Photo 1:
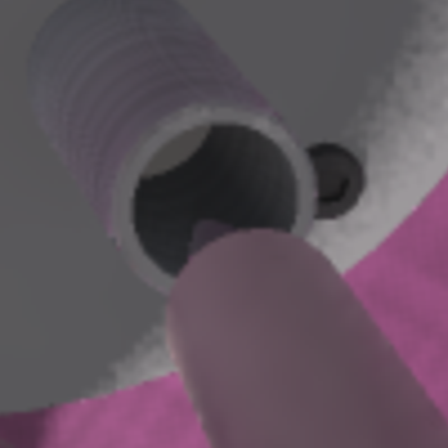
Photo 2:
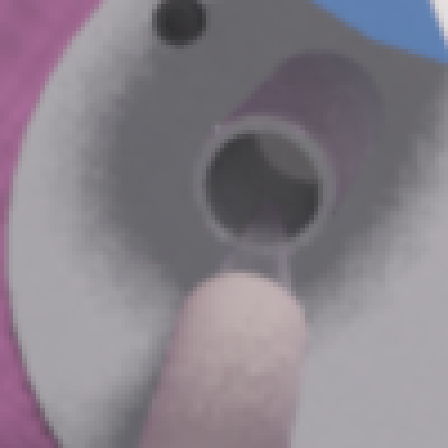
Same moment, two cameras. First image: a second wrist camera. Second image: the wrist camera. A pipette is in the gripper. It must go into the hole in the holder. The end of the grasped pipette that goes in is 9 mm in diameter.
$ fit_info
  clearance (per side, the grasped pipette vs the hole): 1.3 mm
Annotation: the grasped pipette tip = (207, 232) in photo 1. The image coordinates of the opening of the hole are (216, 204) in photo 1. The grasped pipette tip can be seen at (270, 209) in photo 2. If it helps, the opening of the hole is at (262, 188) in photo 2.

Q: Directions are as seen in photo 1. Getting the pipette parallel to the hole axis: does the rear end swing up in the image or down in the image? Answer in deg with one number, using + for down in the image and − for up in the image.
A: +7

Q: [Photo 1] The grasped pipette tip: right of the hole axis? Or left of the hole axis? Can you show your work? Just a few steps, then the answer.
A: Tip at (207, 232), hole at (216, 204)
Gap along the axis ≈ 5.8 mm
Pushed straight in, it lands at (187, 204)
Its miss has a component of 29.0 px left
Scale that way ≈ 14.54 px/mm
Offset = 29.0 / 14.54 = 2.0 mm
So: Left

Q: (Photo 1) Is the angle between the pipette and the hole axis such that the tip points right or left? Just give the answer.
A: Right
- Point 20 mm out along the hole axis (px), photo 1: (292, 306)
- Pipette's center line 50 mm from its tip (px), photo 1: (325, 438)
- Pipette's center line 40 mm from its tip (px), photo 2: (220, 427)
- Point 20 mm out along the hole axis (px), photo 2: (214, 251)
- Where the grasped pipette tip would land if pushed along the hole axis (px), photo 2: (282, 192)

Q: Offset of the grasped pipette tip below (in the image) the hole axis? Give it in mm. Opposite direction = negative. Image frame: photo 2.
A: +0.2
